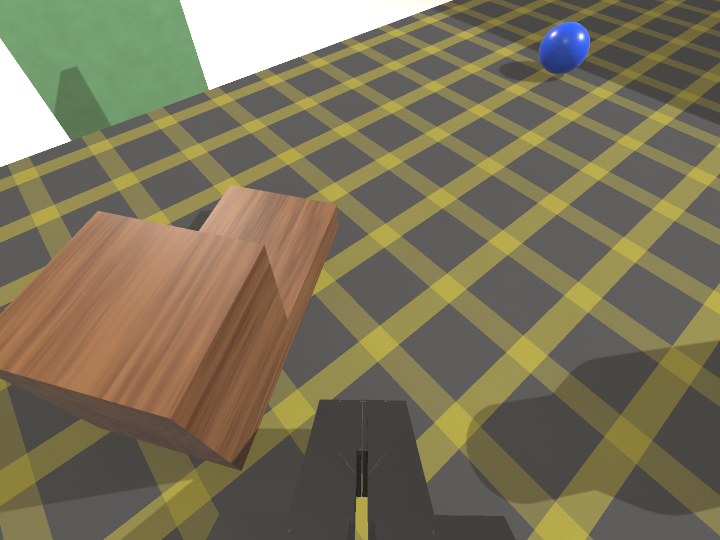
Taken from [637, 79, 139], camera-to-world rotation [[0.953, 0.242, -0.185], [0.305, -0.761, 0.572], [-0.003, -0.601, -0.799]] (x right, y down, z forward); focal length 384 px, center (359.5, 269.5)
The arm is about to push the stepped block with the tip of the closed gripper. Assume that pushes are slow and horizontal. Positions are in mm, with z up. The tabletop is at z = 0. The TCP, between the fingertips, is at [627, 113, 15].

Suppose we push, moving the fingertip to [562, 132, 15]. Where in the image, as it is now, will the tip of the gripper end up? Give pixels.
[212, 311]

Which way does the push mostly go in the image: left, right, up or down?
left

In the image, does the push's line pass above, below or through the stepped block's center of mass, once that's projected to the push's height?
Above it

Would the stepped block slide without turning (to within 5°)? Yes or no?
No

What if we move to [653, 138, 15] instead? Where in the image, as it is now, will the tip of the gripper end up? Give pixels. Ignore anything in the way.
[459, 368]

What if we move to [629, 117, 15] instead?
[373, 408]

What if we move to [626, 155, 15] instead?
[395, 307]

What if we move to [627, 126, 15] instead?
[374, 379]
